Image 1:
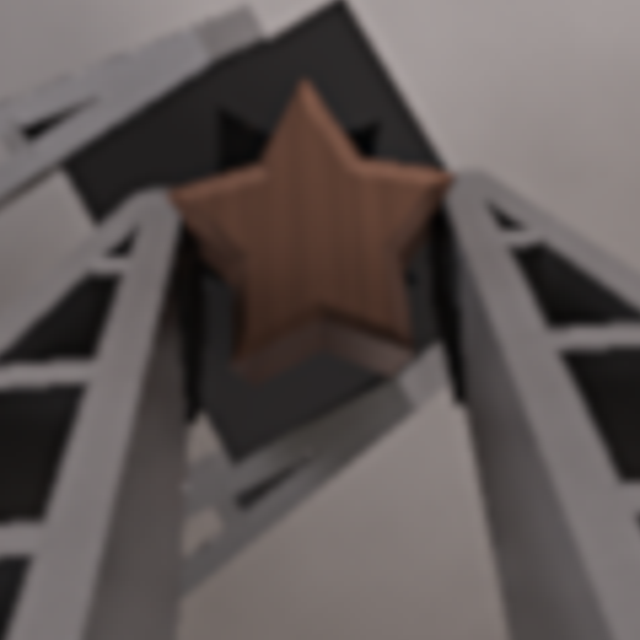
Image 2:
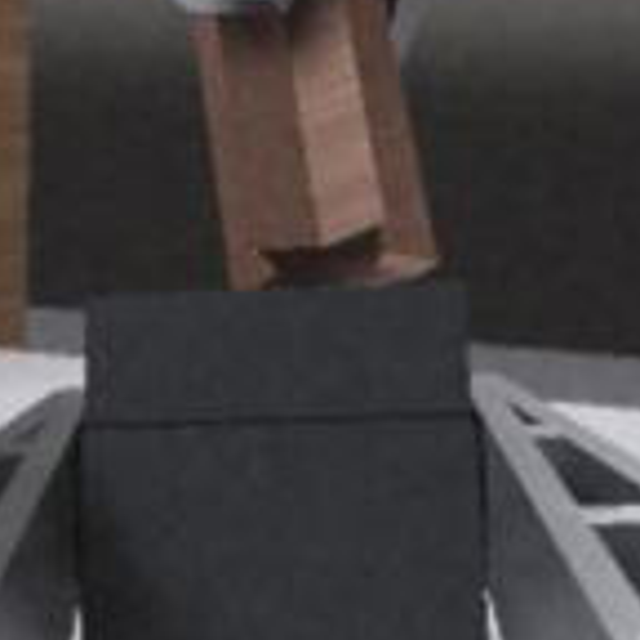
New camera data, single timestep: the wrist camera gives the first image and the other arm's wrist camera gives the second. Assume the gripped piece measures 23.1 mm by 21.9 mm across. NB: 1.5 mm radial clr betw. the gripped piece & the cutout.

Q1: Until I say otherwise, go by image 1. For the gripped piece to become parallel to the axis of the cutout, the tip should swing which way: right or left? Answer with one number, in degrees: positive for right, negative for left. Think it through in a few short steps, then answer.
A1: Tip at (317, 284)
50 mm back along its center line: (314, 239)
If it were straight, that would be at (324, 318)
The difference has a component of 9.8 px left
At about 12.52 px/mm, that's 9.8 / 12.52 = 0.8 mm
Its rear end leans asin(0.8 / 50) = 1° that way, so its tip points right
So: -1
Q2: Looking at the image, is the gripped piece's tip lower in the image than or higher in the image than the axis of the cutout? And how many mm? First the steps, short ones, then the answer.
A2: Tip at (317, 284), cutout at (288, 227)
Gap along the axis ≈ 7.2 mm
Pushed straight in, it lands at (316, 281)
Its miss has a component of 54.0 px toward the bottom of the picture
Scale that way ≈ 9.48 px/mm
Offset = 54.0 / 9.48 = 5.7 mm
So: Lower, 5.7 mm
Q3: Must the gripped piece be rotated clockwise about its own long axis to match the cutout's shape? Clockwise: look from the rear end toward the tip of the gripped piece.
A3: No
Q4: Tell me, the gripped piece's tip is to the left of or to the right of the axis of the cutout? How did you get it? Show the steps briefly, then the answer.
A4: Tip at (317, 284), cutout at (288, 227)
Gap along the axis ≈ 7.2 mm
Pushed straight in, it lands at (316, 281)
Its miss has a component of 27.9 px right
Scale that way ≈ 9.39 px/mm
Offset = 27.9 / 9.39 = 3.0 mm
So: Right
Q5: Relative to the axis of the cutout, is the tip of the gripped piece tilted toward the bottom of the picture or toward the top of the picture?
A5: Down
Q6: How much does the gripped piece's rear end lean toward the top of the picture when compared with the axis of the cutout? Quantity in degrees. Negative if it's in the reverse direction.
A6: 7
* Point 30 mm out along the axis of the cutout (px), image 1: (288, 235)
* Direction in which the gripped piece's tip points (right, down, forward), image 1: [0.02, 0.23, 0.97]
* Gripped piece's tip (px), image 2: (332, 280)
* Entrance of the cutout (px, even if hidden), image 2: (276, 346)
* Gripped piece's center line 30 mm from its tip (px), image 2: (292, 46)
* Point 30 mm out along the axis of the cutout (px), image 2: (268, 96)
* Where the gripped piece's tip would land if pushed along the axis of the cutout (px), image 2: (335, 343)
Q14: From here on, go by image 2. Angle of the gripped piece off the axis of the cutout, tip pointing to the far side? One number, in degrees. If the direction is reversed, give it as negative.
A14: -3
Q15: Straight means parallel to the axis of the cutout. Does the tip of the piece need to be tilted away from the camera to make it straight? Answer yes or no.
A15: yes
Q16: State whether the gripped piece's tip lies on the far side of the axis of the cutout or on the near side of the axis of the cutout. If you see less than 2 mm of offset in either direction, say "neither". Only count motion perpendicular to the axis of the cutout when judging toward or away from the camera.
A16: neither
